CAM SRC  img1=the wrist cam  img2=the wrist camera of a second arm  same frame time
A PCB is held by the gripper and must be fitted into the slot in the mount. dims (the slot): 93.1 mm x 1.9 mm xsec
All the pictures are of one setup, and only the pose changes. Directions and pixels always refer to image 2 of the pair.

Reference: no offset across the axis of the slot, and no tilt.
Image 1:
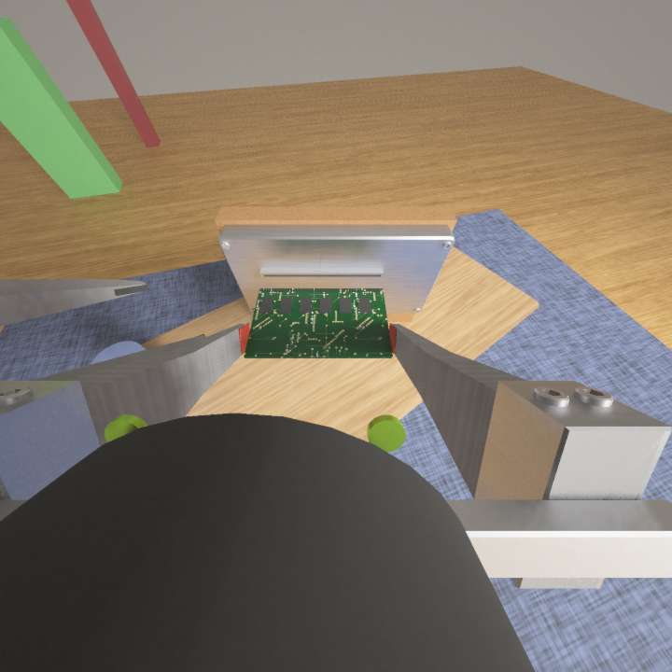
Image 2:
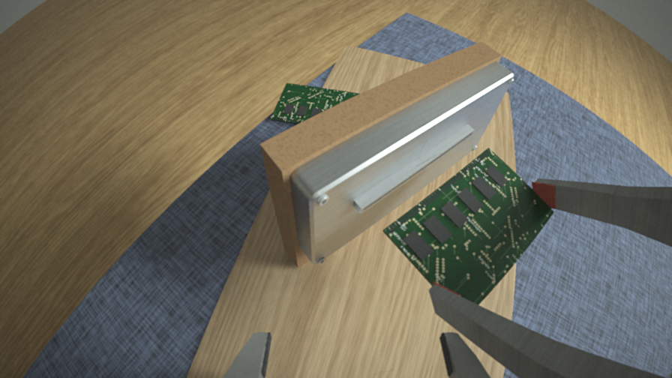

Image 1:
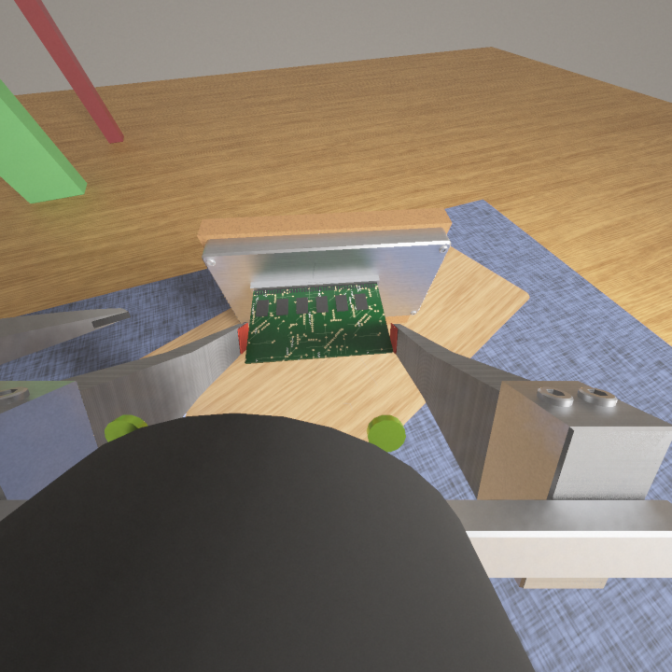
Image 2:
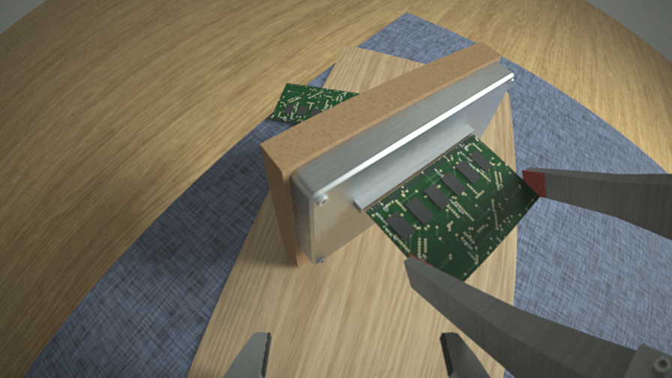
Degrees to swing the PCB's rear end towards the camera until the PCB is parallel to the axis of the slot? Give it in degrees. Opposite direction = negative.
0

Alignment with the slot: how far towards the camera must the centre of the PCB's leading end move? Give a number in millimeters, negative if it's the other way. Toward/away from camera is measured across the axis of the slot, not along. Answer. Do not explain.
0.0

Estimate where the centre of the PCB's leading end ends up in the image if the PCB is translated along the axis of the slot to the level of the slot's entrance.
(425, 166)

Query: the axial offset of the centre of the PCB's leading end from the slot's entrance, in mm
1.1

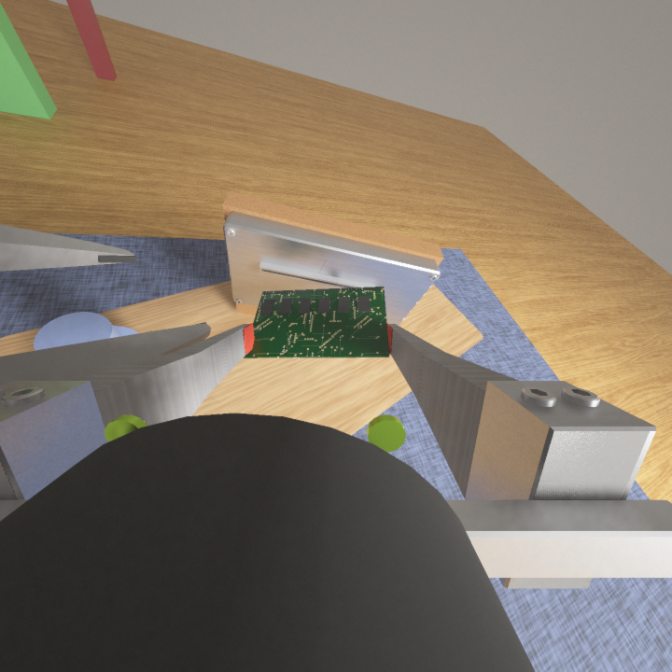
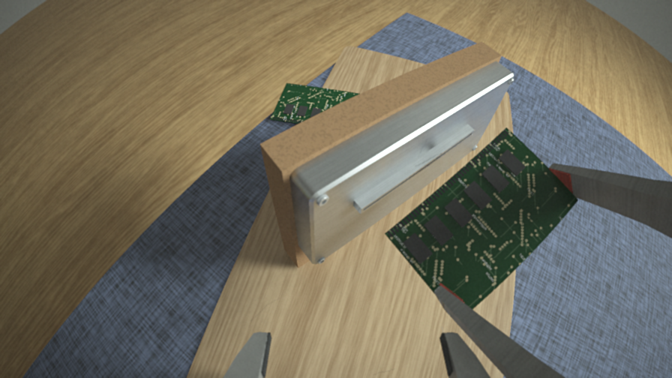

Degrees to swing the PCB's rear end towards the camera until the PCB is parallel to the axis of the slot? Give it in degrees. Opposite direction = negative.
-2

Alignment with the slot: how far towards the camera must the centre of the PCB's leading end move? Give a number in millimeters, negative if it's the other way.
-5.8

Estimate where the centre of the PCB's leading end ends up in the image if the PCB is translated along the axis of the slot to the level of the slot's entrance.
(430, 157)

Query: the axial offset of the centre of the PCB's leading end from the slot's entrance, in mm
16.1

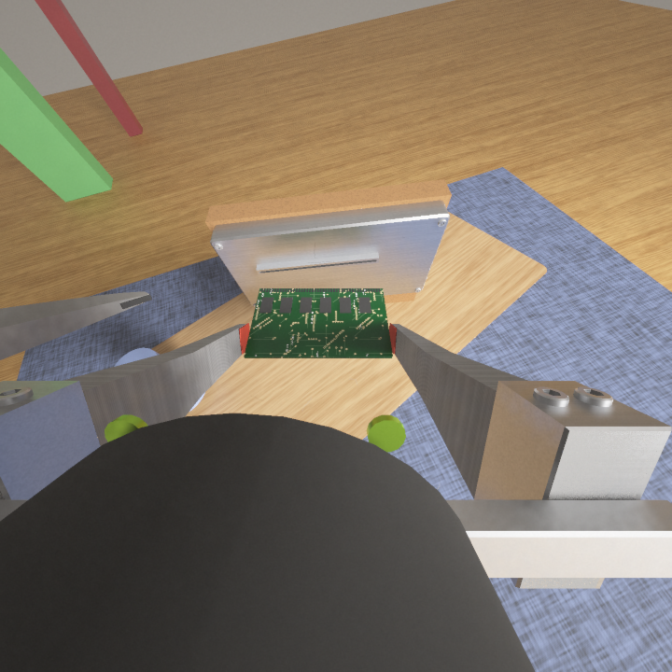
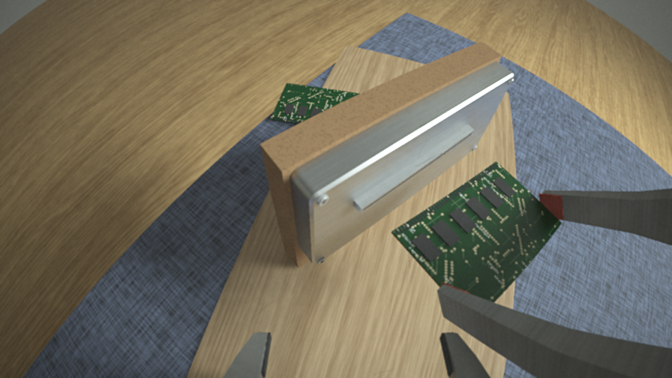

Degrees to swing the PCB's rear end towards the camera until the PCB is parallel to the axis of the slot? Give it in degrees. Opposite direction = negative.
-6

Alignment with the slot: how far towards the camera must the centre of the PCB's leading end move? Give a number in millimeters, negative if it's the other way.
3.3

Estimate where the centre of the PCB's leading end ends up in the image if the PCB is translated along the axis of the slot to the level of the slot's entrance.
(426, 167)

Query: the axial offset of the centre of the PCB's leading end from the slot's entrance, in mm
20.5

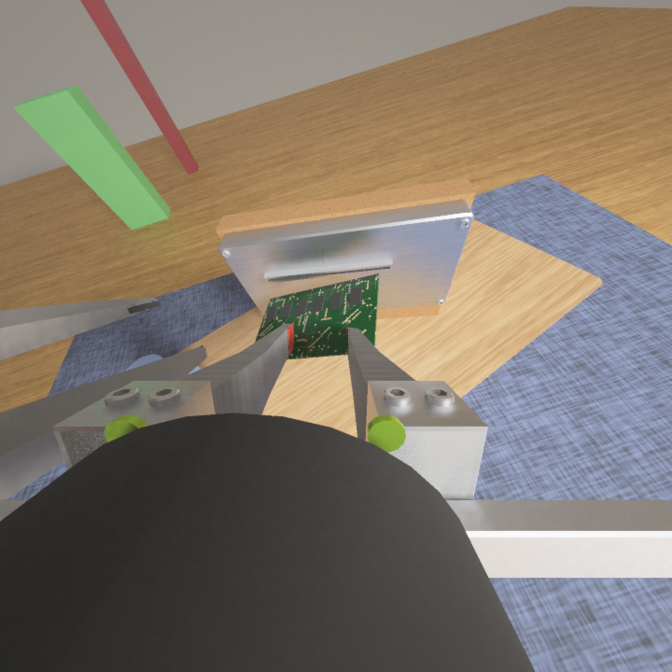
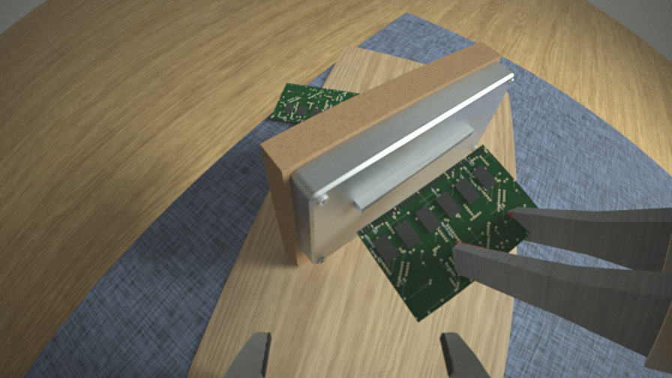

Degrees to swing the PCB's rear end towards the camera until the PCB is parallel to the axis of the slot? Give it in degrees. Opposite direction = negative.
-3

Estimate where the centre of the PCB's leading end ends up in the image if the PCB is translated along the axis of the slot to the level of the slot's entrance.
(415, 177)

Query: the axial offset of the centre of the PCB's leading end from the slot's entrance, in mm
7.1

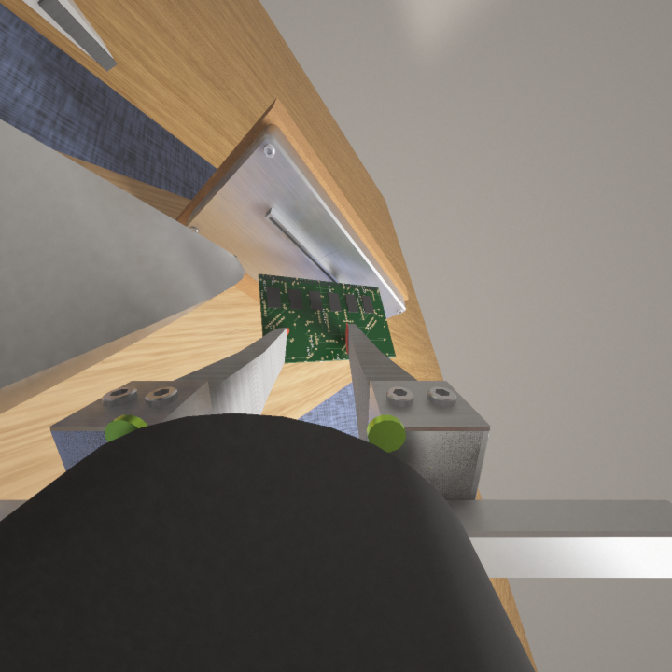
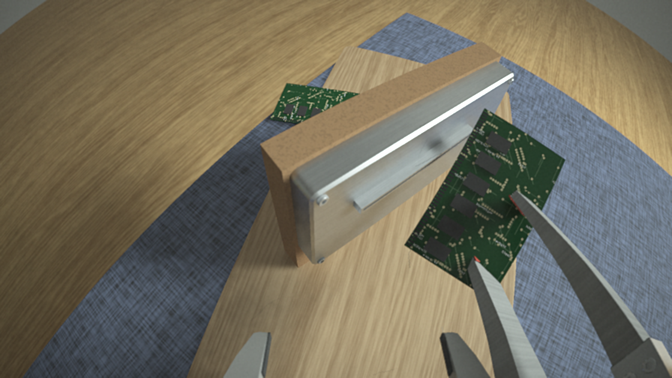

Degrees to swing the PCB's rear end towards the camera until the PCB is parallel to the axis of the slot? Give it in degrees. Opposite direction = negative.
11

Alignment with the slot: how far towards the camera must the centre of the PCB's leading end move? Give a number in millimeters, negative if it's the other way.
2.3

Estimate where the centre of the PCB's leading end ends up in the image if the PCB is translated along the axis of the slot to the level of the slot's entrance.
(432, 160)

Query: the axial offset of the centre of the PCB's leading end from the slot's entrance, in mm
11.8
